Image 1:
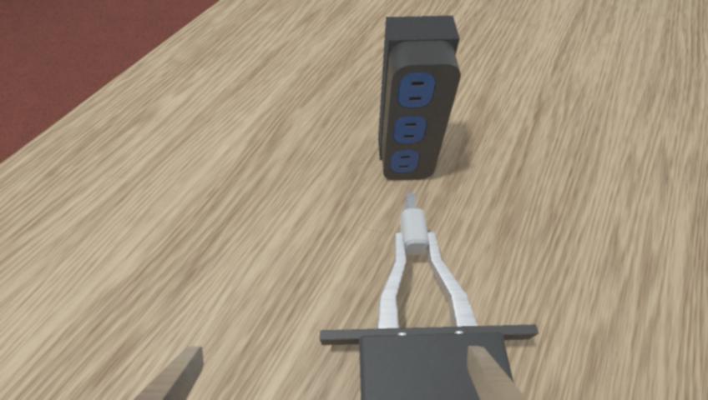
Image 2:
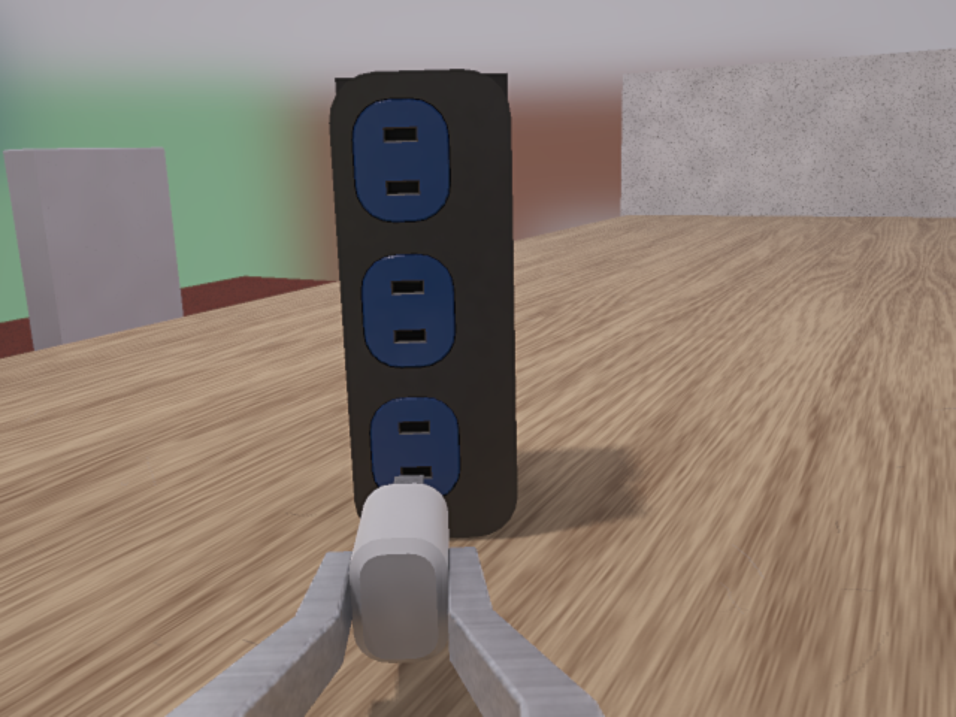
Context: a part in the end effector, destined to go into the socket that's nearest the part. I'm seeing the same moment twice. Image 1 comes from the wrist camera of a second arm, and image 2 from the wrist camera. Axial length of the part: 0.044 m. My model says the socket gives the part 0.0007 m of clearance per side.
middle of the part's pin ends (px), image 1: (409, 198)
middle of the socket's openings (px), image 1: (404, 162)
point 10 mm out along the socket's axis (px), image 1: (405, 171)
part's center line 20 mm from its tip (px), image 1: (412, 220)
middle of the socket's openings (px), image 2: (415, 450)
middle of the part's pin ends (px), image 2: (410, 504)
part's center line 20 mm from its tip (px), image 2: (406, 545)
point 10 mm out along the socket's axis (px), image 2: (413, 463)
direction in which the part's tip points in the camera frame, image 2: [-0.02, -0.24, 0.97]
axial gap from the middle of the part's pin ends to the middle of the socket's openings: 36 mm
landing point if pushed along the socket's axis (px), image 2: (416, 450)
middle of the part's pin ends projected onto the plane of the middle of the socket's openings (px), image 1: (405, 162)
